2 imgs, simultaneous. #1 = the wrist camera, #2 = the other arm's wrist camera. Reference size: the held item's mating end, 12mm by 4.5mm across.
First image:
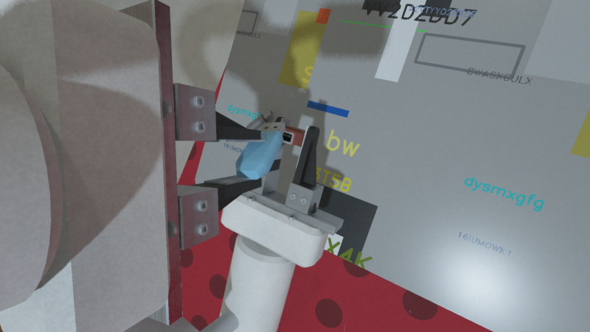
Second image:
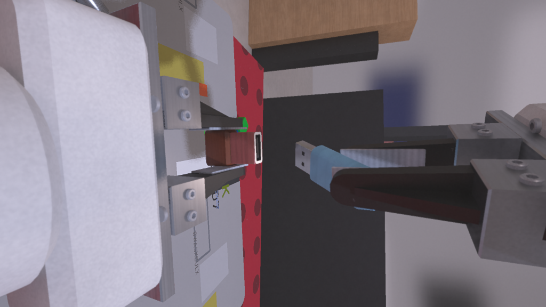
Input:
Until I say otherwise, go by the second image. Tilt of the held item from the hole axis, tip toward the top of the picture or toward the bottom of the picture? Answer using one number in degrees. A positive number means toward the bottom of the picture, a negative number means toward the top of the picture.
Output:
-20
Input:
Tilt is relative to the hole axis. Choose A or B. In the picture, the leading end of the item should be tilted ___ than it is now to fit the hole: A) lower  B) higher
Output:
A
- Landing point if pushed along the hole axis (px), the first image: (289, 127)
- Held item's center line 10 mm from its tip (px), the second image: (313, 161)
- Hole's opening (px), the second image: (258, 147)
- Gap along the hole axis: 17.9 mm
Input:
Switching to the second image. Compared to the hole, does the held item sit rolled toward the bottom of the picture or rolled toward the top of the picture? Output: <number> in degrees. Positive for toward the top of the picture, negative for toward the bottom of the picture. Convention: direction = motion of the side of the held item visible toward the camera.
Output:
-17
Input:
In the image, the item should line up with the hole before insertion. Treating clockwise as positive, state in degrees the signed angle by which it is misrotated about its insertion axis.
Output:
-17°
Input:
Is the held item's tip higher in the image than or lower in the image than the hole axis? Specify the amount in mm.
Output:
2.5 mm lower
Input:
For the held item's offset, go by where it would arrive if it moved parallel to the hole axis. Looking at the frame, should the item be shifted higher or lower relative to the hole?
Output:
Higher
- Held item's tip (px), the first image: (274, 125)
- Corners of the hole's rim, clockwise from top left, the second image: (255, 134), (260, 134), (261, 160), (256, 161)
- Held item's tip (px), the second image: (298, 153)
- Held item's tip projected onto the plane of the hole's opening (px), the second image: (264, 152)
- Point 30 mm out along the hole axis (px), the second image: (320, 147)
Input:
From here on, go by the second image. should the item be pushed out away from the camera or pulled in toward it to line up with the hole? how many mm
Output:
pulled in toward the camera, 6.6 mm
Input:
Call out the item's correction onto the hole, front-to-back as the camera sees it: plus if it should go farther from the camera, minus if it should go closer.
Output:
-6.6 mm
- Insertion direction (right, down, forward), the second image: [-0.91, -0.01, 0.42]
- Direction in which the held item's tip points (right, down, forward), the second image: [-0.56, -0.35, 0.75]
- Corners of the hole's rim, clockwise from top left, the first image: (275, 129), (292, 134), (290, 142), (273, 136)
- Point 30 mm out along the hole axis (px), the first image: (255, 134)
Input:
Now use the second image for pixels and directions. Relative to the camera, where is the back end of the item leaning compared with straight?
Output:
Toward the camera
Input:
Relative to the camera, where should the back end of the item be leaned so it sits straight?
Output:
Away from the camera
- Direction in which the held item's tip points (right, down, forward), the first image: [0.22, -0.61, 0.76]
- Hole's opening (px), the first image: (282, 135)
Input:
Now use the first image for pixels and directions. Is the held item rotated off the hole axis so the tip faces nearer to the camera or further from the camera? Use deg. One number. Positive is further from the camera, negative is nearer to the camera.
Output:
13
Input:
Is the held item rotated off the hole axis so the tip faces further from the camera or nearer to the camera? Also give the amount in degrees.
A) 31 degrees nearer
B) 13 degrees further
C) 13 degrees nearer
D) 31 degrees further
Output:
B
